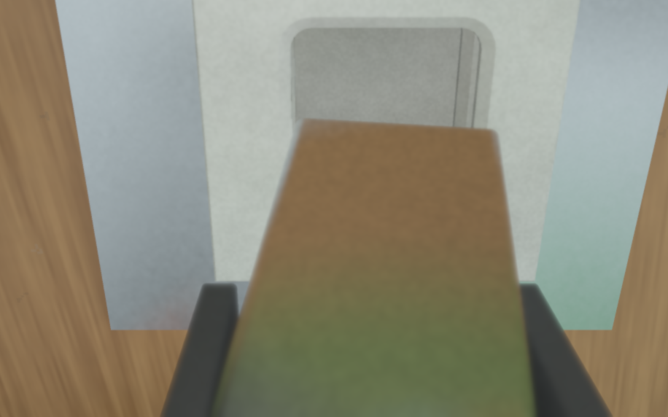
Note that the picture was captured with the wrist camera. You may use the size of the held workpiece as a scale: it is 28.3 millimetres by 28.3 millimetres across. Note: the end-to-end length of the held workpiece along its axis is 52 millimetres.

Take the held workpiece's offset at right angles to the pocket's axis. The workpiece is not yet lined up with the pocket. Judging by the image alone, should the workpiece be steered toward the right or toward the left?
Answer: Toward the right

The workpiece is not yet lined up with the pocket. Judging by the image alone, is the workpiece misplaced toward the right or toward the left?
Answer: Toward the left

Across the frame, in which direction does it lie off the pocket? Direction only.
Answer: left

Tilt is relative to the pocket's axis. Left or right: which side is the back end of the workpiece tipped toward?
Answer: Left

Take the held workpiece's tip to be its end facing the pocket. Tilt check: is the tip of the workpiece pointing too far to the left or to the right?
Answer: right

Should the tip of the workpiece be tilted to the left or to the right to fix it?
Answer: The tip should be tilted to the left.

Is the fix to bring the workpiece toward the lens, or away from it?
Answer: Toward the lens, 5.2 mm.

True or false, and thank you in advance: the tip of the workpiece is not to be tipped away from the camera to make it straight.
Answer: False
